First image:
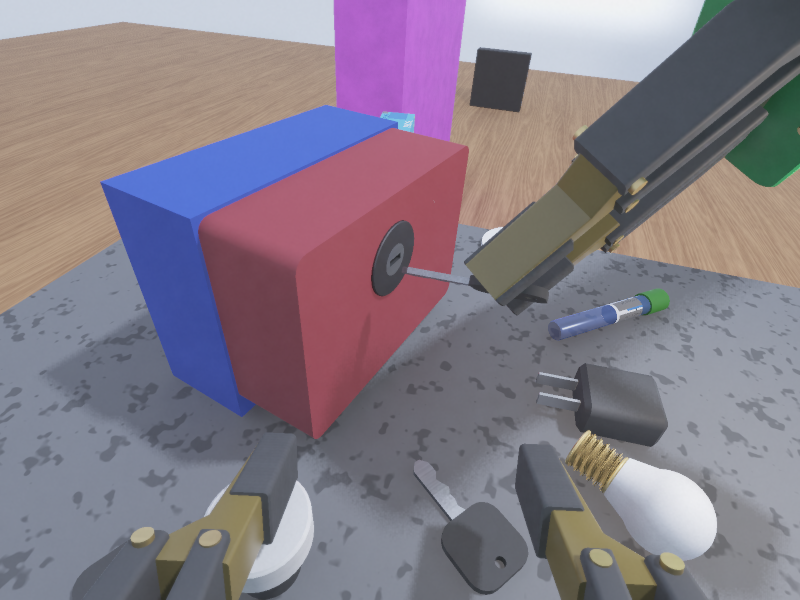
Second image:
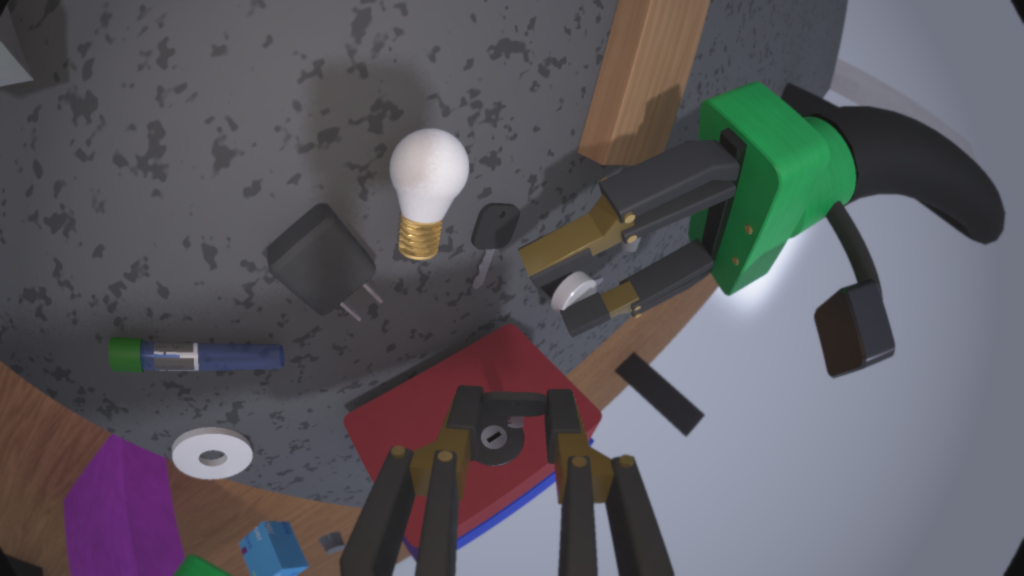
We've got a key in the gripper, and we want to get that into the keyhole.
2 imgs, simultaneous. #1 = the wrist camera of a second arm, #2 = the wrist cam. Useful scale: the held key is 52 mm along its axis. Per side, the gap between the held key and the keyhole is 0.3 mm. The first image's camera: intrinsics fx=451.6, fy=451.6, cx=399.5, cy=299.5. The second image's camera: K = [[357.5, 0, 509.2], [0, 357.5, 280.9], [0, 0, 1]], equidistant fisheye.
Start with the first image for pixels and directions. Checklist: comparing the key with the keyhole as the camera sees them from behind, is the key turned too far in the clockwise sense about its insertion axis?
Yes
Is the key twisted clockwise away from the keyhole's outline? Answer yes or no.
Yes
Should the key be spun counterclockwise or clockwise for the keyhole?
Counterclockwise
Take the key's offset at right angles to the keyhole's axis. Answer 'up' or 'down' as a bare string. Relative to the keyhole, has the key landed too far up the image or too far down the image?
down
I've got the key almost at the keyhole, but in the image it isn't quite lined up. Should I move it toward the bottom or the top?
top
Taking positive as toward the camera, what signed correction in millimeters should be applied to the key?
-11.2 mm
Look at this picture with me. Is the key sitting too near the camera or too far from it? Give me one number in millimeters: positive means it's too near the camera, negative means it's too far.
+11.2 mm
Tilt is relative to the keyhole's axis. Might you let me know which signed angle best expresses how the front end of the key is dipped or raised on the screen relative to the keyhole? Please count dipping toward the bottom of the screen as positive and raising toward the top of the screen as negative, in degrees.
+9.5°
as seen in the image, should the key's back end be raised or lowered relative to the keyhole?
it should be lowered.
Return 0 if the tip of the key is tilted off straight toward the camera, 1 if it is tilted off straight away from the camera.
0
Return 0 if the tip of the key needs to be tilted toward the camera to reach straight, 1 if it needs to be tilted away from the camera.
1
